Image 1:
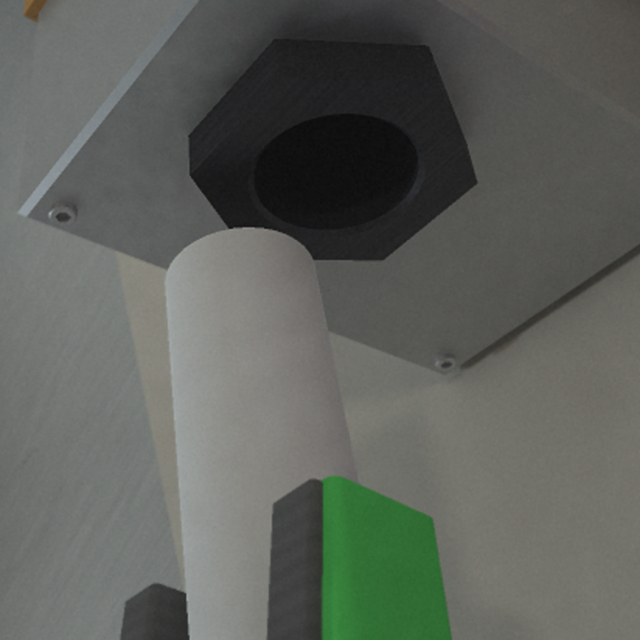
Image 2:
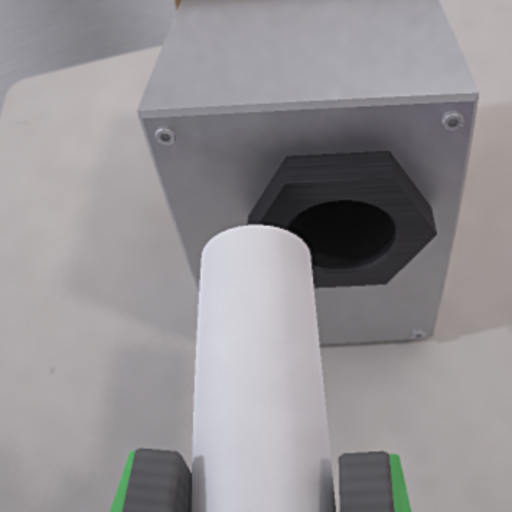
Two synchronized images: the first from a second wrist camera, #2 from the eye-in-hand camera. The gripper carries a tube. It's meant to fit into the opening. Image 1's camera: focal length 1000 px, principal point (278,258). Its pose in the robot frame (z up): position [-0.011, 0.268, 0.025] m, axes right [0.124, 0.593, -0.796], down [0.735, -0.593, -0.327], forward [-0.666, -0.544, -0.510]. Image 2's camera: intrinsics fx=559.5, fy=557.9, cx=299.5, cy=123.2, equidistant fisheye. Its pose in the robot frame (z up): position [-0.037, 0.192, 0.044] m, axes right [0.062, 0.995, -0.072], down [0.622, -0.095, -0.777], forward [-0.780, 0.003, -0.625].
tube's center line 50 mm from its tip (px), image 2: (263,499)
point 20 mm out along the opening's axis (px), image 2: (345,315)
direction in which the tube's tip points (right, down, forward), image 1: [-0.13, -0.73, 0.67]
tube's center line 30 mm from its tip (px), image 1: (264,453)
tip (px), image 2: (256,260)
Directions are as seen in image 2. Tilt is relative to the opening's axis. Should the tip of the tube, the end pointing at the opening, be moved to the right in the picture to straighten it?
Yes
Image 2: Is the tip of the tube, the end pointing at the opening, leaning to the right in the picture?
No
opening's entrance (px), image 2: (341,240)
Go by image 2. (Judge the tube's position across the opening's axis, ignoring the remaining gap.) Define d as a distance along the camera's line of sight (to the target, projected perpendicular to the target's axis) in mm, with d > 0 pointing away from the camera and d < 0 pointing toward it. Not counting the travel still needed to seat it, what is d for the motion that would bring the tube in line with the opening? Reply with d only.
3.9
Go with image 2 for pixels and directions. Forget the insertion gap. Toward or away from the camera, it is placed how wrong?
Too much toward the camera
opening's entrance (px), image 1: (336,179)
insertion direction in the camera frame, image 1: [-0.08, -0.78, 0.63]
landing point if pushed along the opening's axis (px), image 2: (258,228)
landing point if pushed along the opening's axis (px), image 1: (237,234)
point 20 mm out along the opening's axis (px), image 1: (354,287)
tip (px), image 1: (240,280)
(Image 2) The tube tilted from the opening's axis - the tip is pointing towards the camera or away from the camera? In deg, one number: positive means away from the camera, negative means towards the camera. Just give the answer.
0
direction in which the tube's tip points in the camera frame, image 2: [-0.07, -0.62, 0.78]
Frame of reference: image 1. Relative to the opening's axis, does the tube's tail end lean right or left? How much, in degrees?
right, 3°
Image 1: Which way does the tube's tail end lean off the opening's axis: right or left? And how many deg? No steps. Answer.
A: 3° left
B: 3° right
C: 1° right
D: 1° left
B
